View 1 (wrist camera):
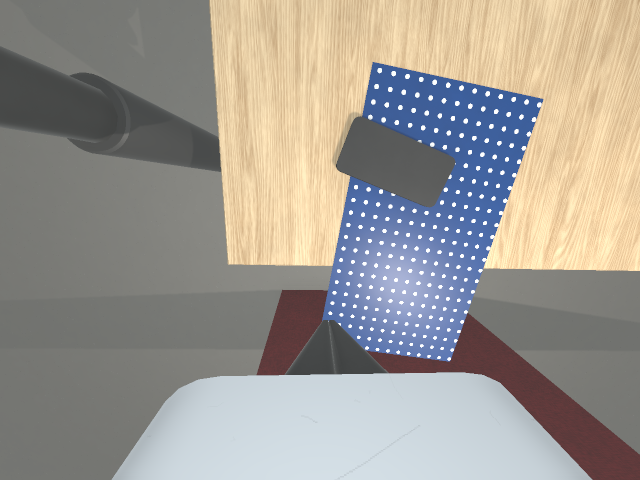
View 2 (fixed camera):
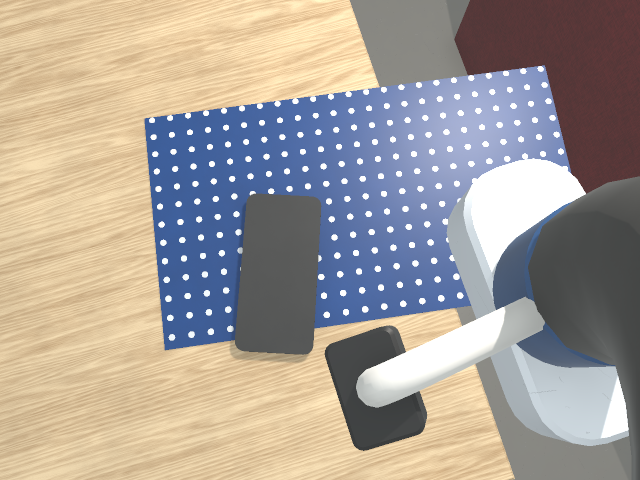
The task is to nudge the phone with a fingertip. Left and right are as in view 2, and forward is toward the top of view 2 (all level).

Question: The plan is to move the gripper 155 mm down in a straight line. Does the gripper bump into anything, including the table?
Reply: No.
